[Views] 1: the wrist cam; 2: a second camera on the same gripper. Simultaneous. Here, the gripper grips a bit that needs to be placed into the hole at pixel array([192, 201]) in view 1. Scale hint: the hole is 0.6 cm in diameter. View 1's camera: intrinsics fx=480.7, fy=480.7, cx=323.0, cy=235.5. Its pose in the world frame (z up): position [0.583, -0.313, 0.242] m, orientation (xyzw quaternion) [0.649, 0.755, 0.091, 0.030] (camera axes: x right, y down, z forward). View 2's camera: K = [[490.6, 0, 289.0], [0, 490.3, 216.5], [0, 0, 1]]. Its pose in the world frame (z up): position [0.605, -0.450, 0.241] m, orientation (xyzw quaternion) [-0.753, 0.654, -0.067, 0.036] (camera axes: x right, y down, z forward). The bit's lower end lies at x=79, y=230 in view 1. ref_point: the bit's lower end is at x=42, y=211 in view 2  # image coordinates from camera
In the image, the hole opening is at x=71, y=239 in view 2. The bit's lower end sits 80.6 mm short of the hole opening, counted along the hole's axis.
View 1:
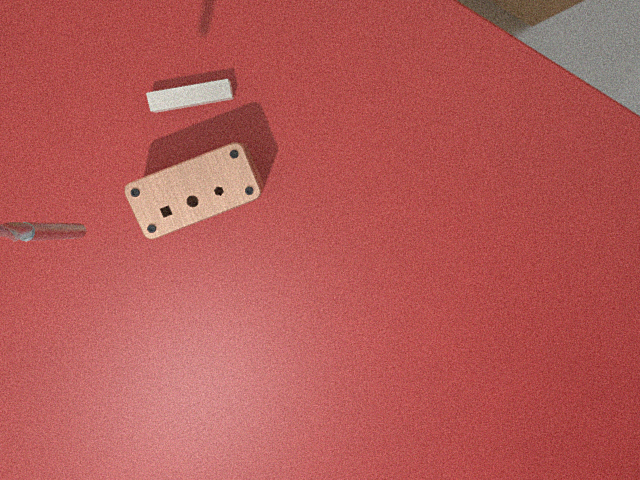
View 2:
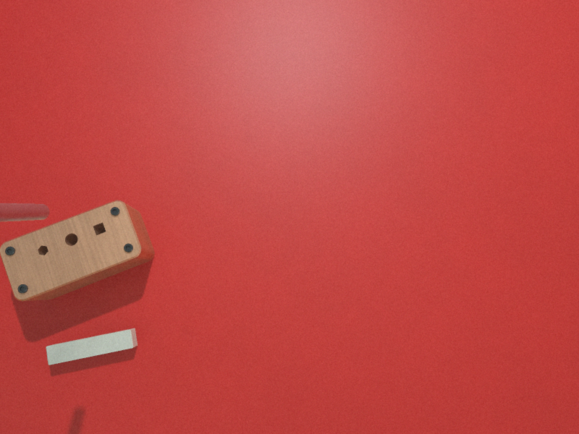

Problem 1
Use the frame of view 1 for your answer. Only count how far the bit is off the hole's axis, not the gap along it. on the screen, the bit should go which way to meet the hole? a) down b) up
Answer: b
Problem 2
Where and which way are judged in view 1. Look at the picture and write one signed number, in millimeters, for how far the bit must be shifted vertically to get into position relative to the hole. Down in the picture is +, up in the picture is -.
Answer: -0.9 mm
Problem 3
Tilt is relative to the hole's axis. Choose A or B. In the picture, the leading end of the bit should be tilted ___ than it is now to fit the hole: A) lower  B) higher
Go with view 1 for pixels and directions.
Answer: B
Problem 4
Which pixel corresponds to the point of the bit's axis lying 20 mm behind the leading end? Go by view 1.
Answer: x=48, y=231
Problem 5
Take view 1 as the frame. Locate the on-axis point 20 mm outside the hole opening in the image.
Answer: x=183, y=206
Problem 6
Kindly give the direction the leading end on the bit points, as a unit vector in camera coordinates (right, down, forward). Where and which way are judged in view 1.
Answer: [-0.06, -0.02, 1.00]
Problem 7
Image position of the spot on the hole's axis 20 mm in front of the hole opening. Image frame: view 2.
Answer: x=53, y=235
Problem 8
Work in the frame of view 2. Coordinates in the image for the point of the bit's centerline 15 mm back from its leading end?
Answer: x=19, y=212
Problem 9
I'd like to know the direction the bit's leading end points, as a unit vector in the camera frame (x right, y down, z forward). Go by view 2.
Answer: [-0.06, -0.02, 1.00]
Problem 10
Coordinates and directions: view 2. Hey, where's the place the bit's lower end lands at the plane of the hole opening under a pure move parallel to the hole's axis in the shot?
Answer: x=116, y=237
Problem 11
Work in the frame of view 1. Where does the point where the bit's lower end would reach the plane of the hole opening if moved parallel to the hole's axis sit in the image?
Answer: x=148, y=203
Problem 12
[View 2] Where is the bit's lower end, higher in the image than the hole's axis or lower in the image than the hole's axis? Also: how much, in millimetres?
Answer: 7.1 mm higher
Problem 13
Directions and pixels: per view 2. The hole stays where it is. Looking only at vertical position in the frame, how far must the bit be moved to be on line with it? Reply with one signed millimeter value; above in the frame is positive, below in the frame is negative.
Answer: -7.1 mm
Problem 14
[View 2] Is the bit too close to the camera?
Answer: Yes.
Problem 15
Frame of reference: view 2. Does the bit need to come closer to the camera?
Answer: No.
